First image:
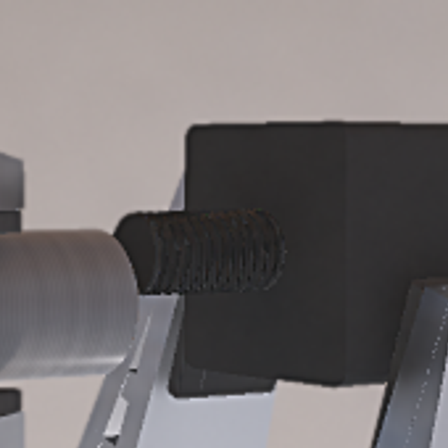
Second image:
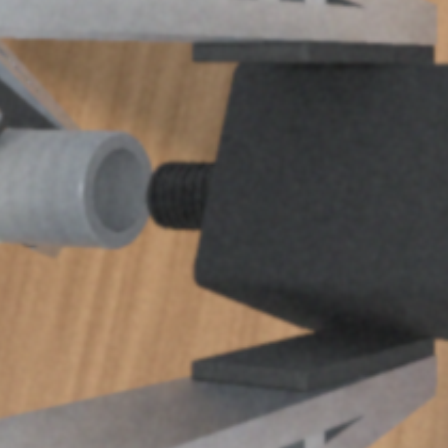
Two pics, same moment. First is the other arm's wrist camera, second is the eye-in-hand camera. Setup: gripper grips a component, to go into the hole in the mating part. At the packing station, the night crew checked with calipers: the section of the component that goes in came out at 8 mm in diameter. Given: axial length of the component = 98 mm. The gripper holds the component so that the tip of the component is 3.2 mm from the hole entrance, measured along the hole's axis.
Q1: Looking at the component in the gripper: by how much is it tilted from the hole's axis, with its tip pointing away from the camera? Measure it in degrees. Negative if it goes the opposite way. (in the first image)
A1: 0
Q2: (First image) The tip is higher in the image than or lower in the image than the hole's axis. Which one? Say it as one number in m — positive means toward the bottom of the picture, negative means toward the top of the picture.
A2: -0.004
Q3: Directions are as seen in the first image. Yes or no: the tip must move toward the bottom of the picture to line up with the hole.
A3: Yes
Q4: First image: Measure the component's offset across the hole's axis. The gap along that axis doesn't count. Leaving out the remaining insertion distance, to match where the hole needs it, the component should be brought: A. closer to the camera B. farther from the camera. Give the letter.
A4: B
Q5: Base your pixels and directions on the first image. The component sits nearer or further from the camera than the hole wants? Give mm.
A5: Nearer, 1 mm.
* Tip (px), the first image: [132, 253]
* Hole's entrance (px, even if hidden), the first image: [99, 301]
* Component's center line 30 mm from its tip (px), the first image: [379, 246]
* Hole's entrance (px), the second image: [120, 190]
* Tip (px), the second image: [166, 195]
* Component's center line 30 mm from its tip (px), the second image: [393, 204]
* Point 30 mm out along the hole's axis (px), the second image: [346, 198]
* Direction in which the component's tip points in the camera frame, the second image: [-0.87, 0.01, 0.49]
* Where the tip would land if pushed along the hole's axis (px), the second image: [144, 194]
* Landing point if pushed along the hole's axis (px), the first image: [103, 254]
